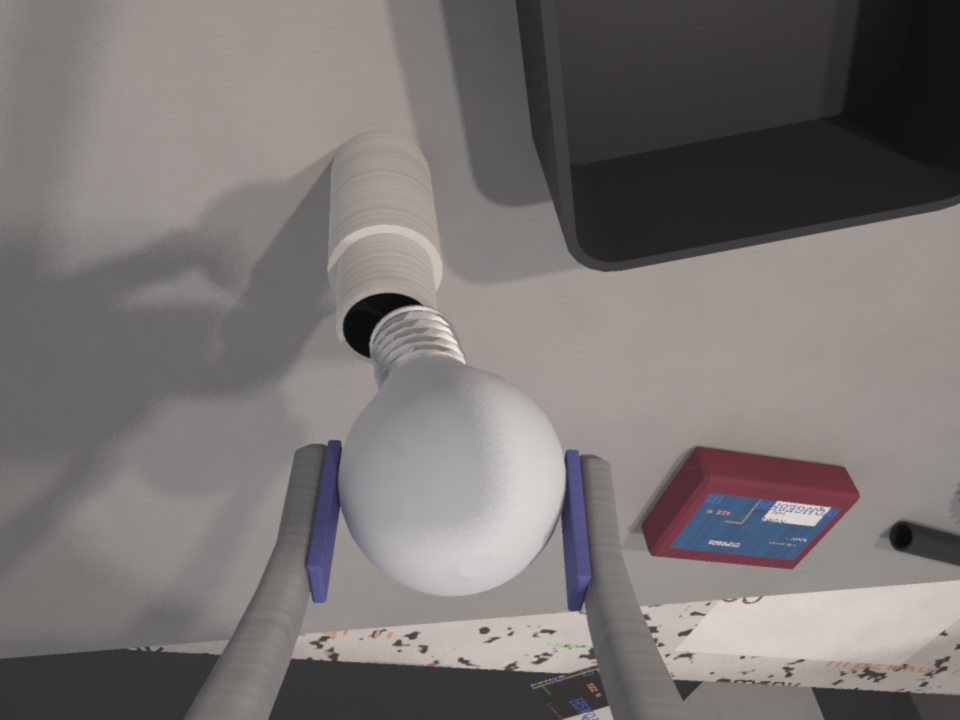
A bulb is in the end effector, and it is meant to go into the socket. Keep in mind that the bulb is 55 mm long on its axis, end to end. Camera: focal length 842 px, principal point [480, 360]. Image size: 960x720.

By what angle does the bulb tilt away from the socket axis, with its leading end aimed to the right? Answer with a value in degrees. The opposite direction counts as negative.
-7
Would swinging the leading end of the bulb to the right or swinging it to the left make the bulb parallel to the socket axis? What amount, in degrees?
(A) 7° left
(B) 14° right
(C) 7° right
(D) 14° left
C
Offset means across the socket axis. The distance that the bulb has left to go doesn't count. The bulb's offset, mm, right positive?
4.6 mm
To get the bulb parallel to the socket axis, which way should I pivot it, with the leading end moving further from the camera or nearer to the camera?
nearer
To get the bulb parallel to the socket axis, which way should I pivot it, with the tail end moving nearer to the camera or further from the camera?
further
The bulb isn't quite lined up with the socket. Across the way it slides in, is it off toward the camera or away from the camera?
toward
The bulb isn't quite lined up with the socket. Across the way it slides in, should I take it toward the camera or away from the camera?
away
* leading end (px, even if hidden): [412, 340]
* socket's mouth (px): [388, 328]
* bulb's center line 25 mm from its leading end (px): [437, 425]
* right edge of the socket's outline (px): [432, 325]
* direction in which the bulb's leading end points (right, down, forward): [-0.23, -0.58, 0.78]
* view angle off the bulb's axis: 36°
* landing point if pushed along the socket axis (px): [410, 318]
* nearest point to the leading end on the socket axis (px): [389, 349]
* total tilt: 9°
